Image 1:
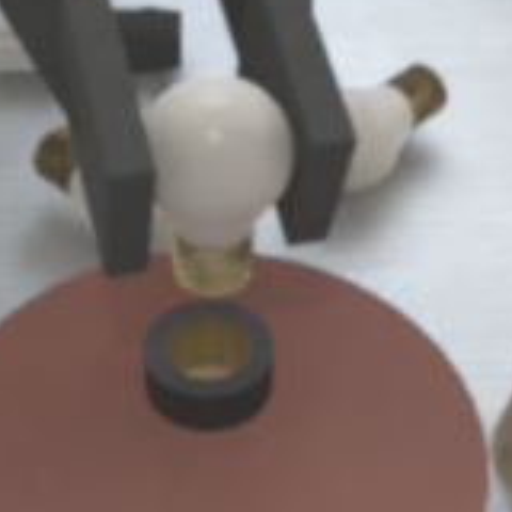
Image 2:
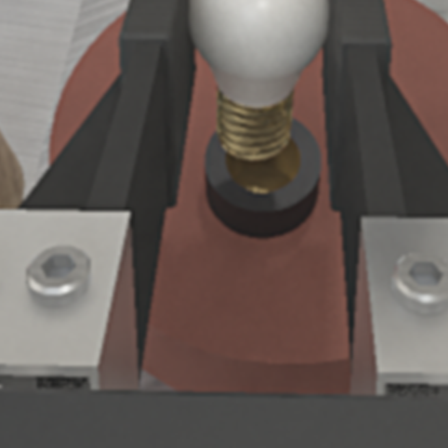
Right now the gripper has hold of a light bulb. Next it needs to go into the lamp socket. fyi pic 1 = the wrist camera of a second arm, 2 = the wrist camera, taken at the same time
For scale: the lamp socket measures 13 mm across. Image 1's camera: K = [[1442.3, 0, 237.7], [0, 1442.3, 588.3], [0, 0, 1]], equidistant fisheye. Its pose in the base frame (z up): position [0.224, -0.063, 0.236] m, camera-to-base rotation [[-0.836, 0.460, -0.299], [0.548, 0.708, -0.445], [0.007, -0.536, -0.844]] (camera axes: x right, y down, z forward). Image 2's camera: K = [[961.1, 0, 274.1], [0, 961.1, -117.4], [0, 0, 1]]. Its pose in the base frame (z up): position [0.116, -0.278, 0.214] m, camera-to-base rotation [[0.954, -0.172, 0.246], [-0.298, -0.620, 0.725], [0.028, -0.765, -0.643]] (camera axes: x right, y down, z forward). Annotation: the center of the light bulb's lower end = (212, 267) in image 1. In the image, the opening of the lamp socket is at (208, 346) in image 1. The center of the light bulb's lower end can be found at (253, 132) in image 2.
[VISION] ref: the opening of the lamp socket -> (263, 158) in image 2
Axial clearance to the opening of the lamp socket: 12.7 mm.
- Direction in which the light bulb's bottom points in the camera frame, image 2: [-0.04, 0.84, 0.54]
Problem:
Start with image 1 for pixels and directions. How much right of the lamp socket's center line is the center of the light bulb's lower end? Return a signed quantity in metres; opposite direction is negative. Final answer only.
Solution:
0.0007
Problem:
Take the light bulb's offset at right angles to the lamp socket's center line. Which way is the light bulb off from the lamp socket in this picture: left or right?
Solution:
right
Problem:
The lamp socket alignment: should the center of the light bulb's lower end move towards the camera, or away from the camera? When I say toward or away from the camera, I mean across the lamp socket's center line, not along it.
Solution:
Towards
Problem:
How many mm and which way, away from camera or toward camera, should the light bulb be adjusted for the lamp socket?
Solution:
4.2 mm toward the camera.
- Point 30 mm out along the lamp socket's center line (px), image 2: (267, 42)
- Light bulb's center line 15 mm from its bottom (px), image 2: (256, 63)
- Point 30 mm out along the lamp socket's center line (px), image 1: (206, 199)
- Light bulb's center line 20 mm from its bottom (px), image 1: (214, 178)
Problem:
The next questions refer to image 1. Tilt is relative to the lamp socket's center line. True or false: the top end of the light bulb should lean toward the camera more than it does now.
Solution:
False
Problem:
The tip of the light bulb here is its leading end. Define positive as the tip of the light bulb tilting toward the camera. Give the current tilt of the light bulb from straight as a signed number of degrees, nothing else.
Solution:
-7
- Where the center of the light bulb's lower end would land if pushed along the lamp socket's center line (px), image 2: (252, 178)
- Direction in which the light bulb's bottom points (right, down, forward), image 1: [-0.03, 0.43, 0.90]
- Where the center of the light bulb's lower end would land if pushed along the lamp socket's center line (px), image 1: (212, 326)
